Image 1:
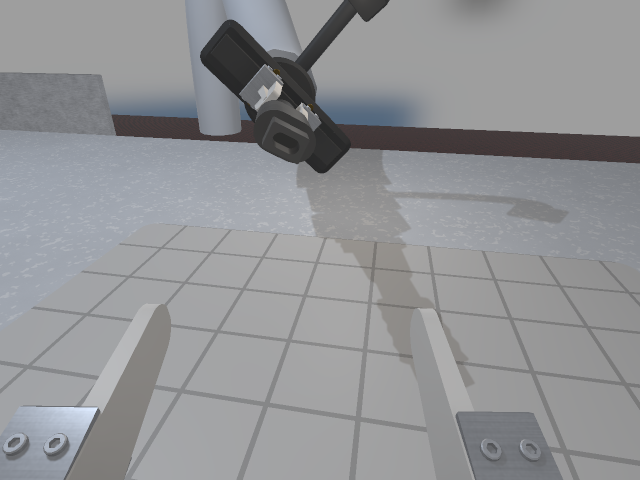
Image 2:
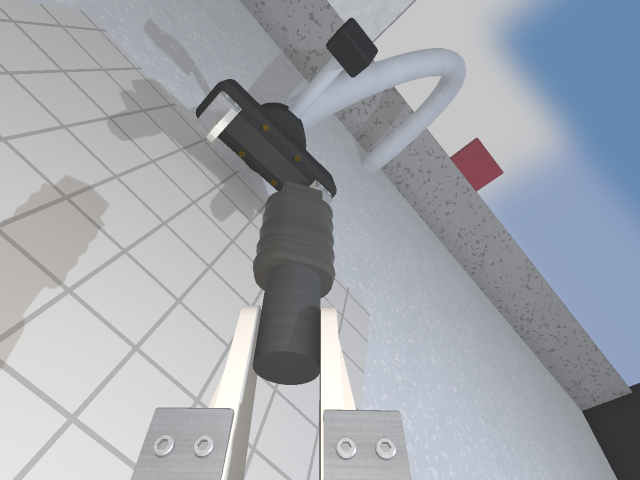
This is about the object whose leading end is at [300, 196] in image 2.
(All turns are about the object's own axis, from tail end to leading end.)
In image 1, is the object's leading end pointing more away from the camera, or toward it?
Toward
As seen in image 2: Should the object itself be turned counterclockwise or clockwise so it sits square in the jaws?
Counterclockwise
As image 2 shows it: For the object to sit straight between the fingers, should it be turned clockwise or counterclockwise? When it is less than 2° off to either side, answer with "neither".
Counterclockwise
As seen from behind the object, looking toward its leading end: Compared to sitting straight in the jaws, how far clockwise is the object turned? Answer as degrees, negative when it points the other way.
17
